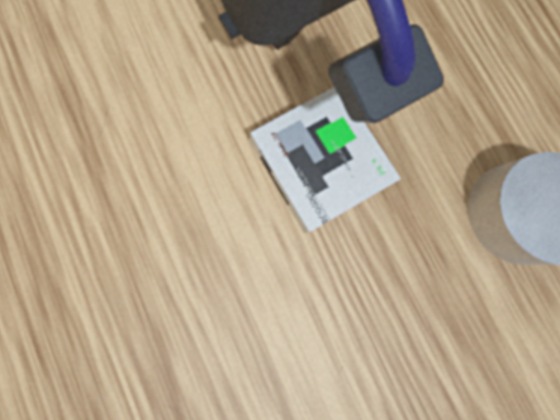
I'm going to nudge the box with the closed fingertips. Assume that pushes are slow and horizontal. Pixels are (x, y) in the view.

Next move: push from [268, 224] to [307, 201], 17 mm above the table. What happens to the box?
It slides, and turns counterclockwise by about 10° (seen from above).

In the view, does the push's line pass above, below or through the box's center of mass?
Below it

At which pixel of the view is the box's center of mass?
[321, 159]

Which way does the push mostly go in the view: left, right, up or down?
right
